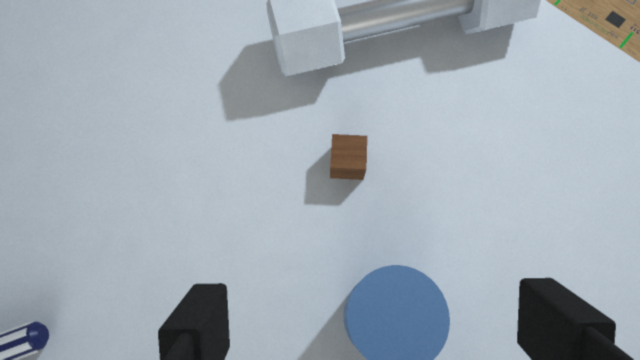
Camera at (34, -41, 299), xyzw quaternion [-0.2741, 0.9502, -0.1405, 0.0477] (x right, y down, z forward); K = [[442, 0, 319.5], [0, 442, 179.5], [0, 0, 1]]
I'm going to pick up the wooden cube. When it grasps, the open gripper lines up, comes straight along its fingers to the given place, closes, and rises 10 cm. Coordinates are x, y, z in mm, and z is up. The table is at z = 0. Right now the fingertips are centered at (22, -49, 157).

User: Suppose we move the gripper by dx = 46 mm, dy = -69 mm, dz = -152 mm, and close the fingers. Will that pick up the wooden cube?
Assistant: No.

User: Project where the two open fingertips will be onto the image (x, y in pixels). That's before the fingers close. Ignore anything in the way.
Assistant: (279, 189) and (407, 187)

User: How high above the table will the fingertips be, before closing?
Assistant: 6 mm
